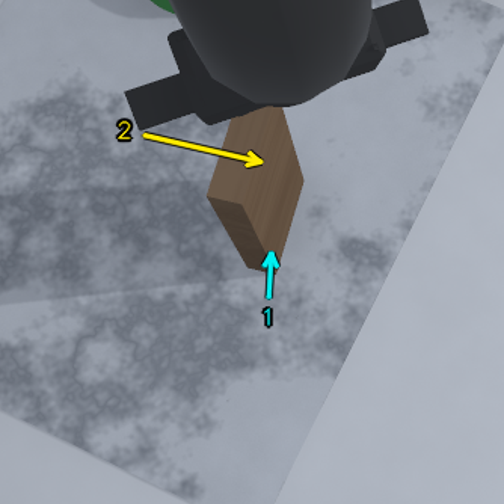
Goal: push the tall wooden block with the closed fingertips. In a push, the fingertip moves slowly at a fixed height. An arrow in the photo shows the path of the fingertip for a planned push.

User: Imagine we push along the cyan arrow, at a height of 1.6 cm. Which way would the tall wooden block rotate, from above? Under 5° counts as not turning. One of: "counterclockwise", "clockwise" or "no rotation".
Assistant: no rotation
